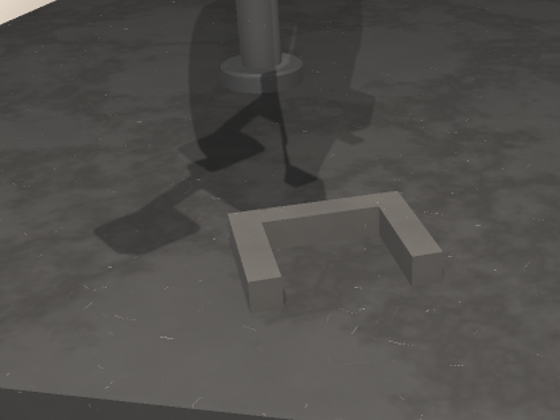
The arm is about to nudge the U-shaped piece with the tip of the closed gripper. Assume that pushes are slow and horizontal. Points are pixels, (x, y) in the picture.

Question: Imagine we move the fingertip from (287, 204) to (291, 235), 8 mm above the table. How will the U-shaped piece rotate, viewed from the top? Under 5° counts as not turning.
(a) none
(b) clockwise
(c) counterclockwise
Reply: c
